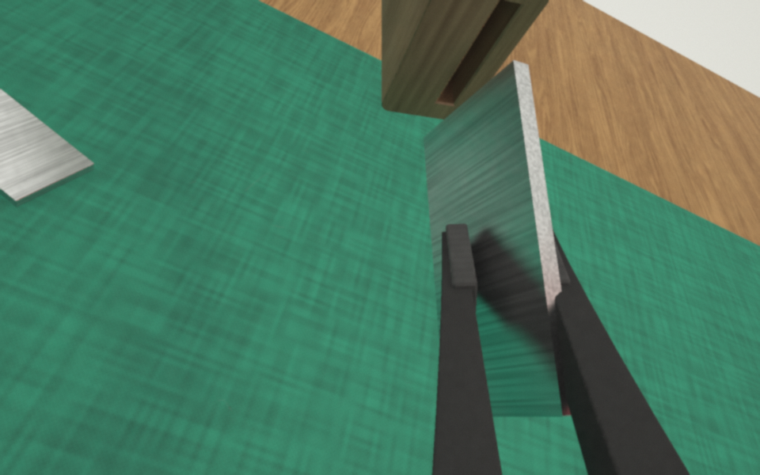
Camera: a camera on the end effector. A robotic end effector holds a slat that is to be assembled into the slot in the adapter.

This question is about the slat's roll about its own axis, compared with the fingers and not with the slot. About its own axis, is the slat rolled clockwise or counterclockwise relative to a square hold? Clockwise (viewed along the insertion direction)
clockwise

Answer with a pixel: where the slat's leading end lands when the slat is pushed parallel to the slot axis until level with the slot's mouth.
(467, 70)

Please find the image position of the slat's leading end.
(469, 104)

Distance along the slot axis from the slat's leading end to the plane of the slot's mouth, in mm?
11 mm

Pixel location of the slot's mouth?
(473, 60)

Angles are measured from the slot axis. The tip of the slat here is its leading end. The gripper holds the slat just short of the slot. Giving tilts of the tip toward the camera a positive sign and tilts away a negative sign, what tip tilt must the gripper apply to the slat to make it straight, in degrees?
-4°

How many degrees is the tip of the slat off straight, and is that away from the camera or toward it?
4°, toward the camera

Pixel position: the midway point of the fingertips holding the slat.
(494, 244)

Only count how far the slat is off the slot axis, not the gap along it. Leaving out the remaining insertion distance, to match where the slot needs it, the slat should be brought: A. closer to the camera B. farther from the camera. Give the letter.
A

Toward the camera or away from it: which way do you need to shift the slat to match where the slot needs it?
Toward

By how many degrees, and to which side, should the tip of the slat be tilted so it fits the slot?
2° to the right

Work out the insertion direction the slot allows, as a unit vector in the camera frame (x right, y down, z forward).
[0.00, -0.94, 0.34]

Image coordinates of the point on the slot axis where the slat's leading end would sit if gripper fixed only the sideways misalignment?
(476, 95)

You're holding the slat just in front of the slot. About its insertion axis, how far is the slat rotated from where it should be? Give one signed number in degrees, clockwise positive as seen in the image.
+12°

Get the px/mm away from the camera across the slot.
2.4

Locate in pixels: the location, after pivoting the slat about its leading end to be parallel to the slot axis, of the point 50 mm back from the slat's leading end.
(481, 285)

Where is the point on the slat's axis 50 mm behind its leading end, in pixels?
(489, 287)
